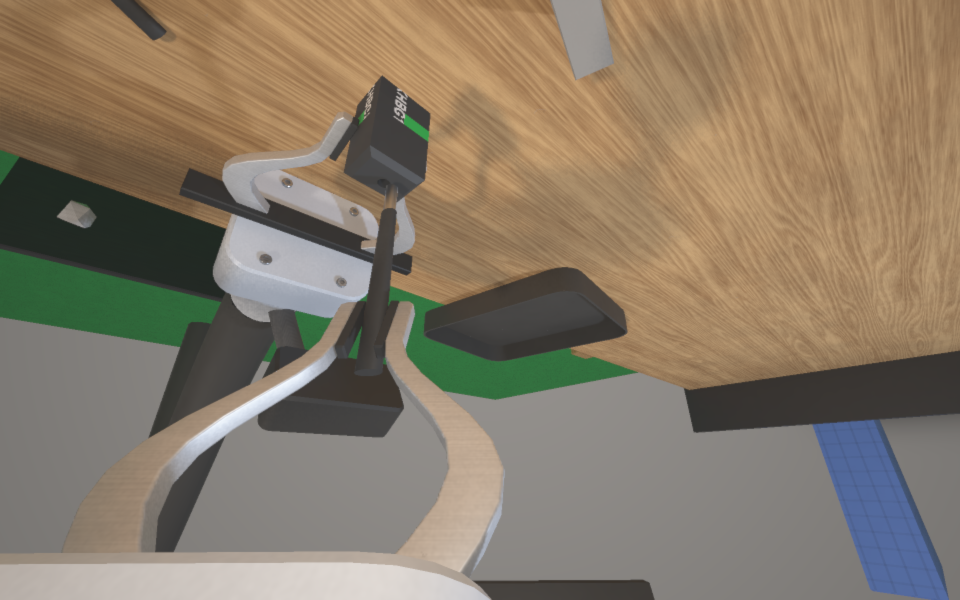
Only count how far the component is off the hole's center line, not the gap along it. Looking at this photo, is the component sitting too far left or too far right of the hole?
It's sitting too far right.
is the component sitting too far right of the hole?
yes
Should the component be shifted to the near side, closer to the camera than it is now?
No
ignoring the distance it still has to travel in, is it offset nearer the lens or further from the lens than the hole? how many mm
nearer the lens, 2 mm
